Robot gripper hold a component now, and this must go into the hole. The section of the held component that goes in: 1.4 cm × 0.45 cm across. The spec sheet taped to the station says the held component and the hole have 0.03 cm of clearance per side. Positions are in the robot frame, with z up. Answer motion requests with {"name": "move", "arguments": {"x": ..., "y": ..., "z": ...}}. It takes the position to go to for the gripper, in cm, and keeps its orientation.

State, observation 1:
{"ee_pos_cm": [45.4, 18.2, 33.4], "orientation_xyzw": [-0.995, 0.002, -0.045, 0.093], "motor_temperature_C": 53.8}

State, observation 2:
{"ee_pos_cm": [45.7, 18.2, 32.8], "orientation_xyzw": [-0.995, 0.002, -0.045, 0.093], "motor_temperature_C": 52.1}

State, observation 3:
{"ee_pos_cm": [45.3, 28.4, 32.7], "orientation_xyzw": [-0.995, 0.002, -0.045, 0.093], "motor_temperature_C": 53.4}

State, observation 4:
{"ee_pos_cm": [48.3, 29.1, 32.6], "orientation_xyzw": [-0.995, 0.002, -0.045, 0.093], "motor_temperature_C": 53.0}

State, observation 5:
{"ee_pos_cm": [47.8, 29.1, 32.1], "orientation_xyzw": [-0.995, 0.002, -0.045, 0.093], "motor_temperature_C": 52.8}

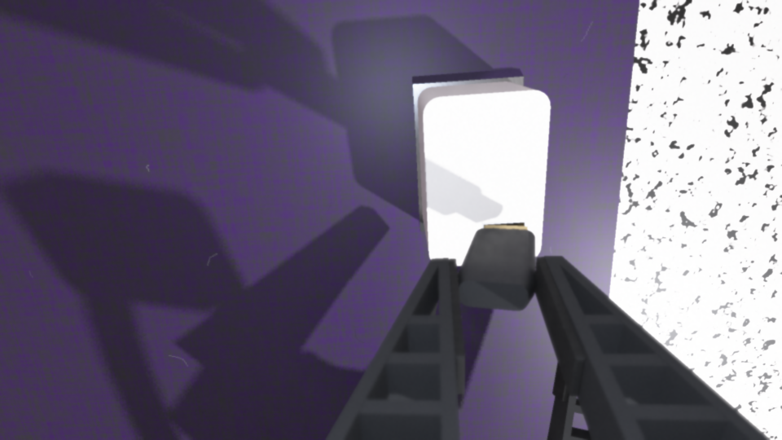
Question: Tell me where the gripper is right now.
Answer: [47.8, 29.1, 32.1]
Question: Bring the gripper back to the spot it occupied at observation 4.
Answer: {"name": "move", "arguments": {"x": 48.3, "y": 29.1, "z": 32.6}}
